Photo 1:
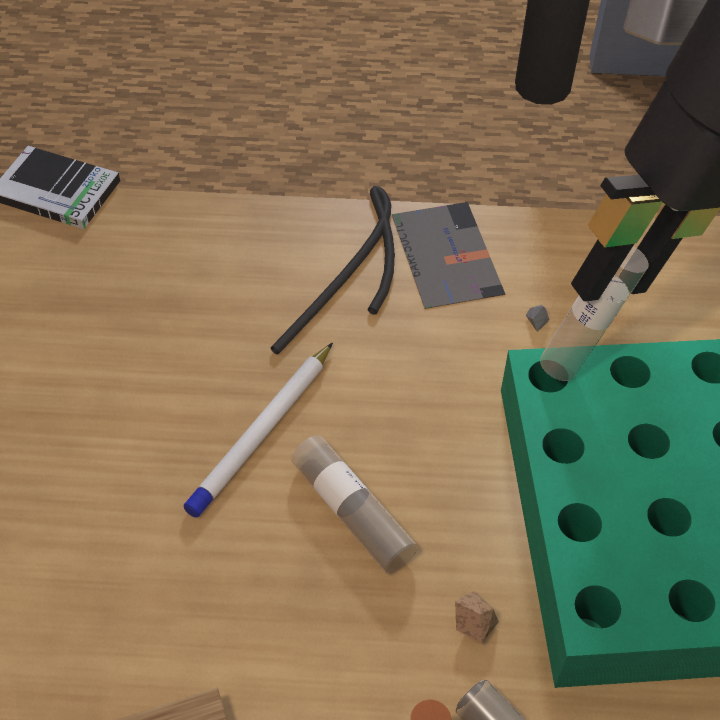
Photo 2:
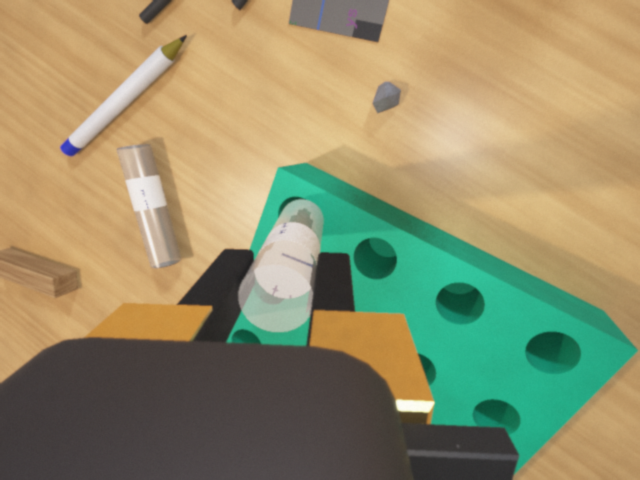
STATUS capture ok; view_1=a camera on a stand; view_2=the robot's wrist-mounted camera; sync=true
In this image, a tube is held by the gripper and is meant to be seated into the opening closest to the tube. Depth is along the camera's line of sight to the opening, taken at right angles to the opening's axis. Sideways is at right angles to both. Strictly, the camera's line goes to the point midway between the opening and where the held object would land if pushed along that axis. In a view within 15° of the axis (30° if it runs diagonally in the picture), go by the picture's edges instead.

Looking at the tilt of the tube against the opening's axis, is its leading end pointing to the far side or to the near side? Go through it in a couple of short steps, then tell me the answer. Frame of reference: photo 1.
Leading end at (557, 367)
50 mm back along its center line: (596, 306)
If it were straight, that would be at (571, 310)
The difference has a component of 12.2 px to the far side
At about 1.41 px/mm, that's 12.2 / 1.41 = 8.7 mm
Its tail end leans asin(8.7 / 50) = 10° that way, so its leading end points to the near side
Answer: near side
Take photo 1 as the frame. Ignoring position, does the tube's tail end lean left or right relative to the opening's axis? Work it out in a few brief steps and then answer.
Leading end at (557, 367)
50 mm back along its center line: (596, 306)
If it were straight, that would be at (571, 310)
The difference has a component of 23.7 px right
At about 1.91 px/mm, that's 23.7 / 1.91 = 12.4 mm
Its tail end leans asin(12.4 / 50) = 14° that way, so its leading end points left
Answer: right
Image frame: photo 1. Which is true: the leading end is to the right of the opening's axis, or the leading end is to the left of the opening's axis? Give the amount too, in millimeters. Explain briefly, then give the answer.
Leading end at (557, 367), opening at (548, 376)
Gap along the axis ≈ 5.3 mm
Pushed straight in, it lands at (556, 372)
Its miss has a component of 6.7 px right
Scale that way ≈ 1.78 px/mm
Offset = 6.7 / 1.78 = 3.8 mm
Answer: 3.8 mm right
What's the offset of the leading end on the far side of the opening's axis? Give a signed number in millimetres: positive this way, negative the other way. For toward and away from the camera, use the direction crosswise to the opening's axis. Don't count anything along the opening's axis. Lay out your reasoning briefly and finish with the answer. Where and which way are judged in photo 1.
Photo 1: leading end at (557, 367), opening at (548, 376)
Photo 2: leading end at (302, 220), opening at (296, 217)
Let g be the gap along the axis, d the offset away from photo 1's camera, and s the offset to the right in photo 1
s ≈ 3.8 mm
In photo 1 it looks 6.2 mm out along the axis: 0.61 g + 0.79 d = 6.2
In photo 2 it looks -1.9 mm out along the axis: 0.45 g - 0.85 d - 0.27 s = -1.9
Solving: g = 5.2 mm, d = 3.8 mm
Answer: 3.8
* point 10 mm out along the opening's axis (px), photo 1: (550, 365)
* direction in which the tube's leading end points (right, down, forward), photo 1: [-0.30, 0.65, 0.70]
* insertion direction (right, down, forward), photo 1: [-0.01, 0.61, 0.80]
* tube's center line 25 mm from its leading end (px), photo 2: (297, 234)
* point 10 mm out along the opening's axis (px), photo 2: (289, 221)
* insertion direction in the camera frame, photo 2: [0.33, -0.28, 0.90]
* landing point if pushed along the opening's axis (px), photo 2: (306, 218)
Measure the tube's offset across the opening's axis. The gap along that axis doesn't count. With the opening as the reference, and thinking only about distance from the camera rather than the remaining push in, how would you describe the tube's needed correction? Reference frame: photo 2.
Further from the camera
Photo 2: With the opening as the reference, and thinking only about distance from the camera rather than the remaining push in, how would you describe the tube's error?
Closer to the camera than the target
